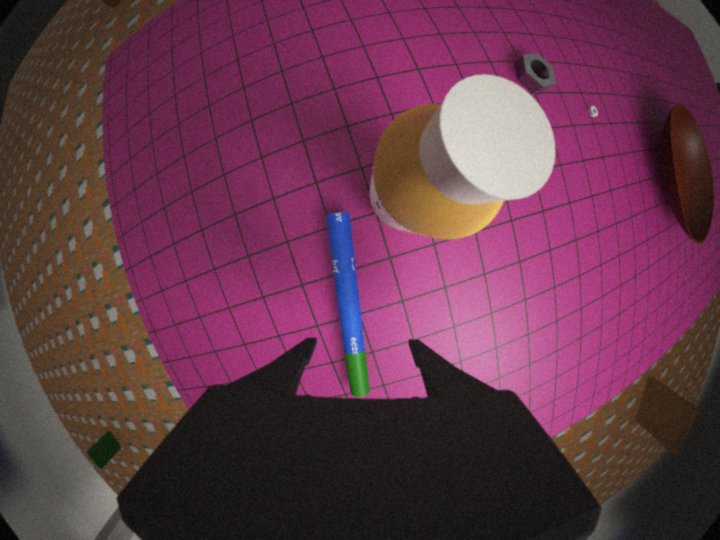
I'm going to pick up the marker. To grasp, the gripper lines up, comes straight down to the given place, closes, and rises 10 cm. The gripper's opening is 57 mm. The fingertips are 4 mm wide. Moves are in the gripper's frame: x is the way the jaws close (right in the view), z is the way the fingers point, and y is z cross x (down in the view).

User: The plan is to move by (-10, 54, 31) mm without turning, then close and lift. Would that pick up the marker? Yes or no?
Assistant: Yes

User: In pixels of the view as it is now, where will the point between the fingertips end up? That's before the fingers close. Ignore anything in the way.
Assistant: (349, 384)

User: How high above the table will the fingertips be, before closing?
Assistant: 8 mm
